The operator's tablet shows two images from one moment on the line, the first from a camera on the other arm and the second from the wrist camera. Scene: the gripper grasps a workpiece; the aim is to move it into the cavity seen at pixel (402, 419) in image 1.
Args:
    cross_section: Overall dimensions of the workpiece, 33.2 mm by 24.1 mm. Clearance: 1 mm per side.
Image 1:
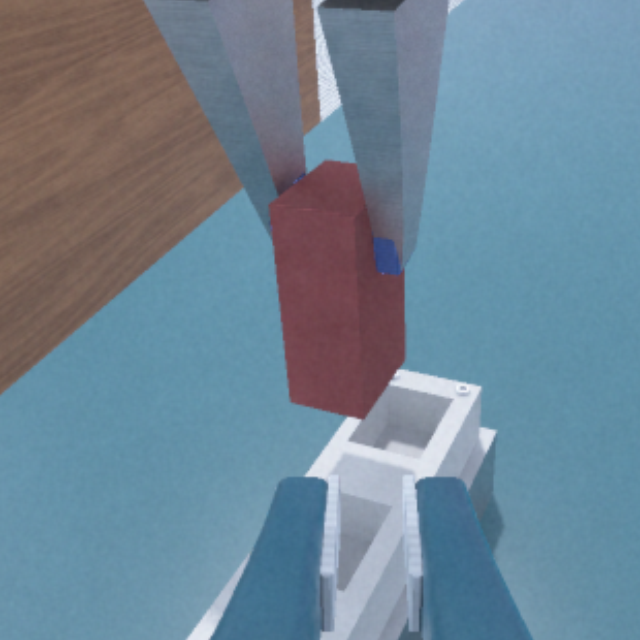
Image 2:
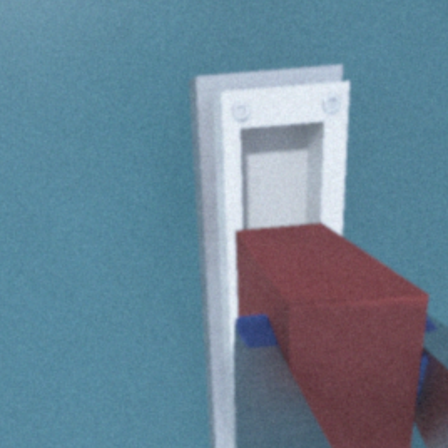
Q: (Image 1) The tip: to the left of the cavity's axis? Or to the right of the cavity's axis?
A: left
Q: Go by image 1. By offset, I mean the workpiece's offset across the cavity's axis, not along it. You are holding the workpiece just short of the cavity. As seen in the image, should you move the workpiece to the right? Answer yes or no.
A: Yes
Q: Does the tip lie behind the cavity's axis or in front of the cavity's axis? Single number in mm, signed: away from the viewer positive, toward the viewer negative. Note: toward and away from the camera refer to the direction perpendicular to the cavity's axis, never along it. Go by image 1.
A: -18.0
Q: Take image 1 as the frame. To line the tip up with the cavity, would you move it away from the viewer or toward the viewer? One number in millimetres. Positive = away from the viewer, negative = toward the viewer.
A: +18.0
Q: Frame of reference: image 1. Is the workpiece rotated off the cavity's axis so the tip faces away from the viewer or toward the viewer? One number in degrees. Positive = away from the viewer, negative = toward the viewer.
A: 0
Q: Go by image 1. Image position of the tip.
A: (349, 381)
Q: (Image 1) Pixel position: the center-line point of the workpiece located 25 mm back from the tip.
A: (345, 312)
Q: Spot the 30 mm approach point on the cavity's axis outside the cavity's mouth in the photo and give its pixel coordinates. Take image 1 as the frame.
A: (400, 347)
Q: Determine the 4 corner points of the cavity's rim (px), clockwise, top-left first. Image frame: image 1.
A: (386, 383), (453, 398), (419, 459), (346, 441)
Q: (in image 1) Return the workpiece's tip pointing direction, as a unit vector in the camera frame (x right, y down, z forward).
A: [0.03, 0.83, 0.55]
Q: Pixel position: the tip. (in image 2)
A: (278, 283)
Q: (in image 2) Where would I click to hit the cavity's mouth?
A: (282, 184)
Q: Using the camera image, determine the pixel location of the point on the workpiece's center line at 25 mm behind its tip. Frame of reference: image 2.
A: (300, 313)
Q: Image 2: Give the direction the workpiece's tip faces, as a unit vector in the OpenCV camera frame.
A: [-0.05, -0.41, 0.91]
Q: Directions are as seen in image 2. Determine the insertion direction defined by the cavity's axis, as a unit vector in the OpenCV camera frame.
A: [-0.05, -0.41, 0.91]
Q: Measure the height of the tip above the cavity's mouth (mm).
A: 29.7 mm
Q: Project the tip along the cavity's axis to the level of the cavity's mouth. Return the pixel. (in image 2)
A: (258, 257)
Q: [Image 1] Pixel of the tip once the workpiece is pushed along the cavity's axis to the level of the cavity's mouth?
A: (354, 454)
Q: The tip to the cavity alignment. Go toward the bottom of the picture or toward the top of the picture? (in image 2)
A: up
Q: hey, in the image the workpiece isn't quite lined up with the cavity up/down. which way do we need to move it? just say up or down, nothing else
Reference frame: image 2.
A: up
